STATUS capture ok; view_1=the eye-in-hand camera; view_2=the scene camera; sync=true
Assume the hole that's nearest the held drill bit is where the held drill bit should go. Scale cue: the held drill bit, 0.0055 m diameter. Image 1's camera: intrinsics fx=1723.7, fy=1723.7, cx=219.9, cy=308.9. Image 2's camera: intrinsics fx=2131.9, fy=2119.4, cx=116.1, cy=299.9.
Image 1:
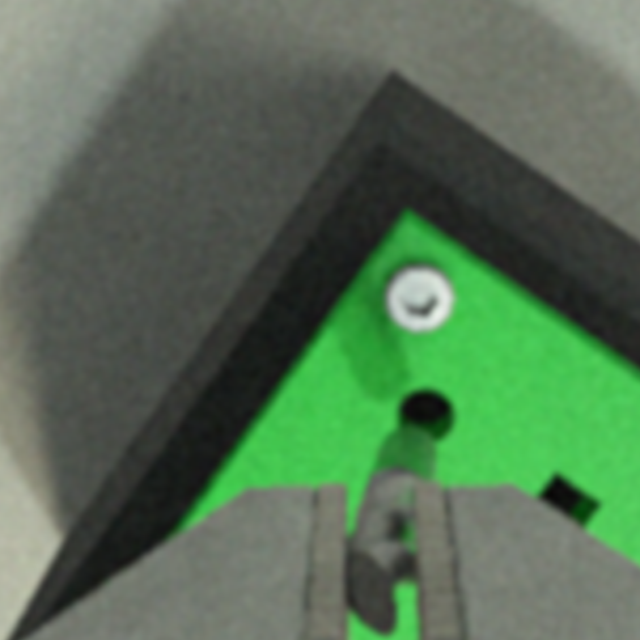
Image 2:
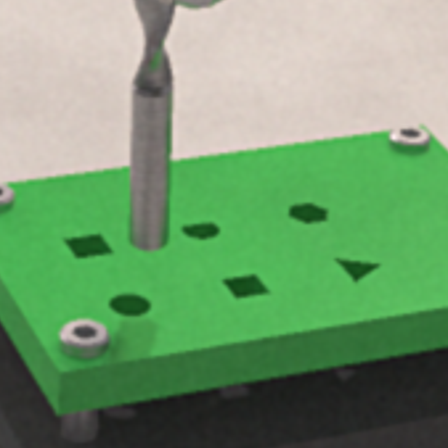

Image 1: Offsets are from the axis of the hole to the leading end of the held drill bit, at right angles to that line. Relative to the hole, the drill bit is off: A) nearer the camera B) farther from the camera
B

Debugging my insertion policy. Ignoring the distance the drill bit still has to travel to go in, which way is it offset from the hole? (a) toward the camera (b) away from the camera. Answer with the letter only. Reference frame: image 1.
b

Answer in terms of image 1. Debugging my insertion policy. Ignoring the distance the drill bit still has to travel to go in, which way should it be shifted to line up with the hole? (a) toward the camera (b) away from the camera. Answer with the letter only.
a

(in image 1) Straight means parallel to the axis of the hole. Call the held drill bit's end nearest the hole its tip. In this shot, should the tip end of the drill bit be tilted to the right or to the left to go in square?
It should be tilted to the left.

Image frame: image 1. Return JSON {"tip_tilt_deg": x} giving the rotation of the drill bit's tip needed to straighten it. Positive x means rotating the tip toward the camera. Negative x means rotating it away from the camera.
{"tip_tilt_deg": 8}

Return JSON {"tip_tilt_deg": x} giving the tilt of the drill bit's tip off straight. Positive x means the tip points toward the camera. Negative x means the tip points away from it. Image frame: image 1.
{"tip_tilt_deg": -8}

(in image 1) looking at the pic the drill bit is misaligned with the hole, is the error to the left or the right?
to the left

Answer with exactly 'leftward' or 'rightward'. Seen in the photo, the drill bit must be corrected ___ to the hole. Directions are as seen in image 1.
rightward
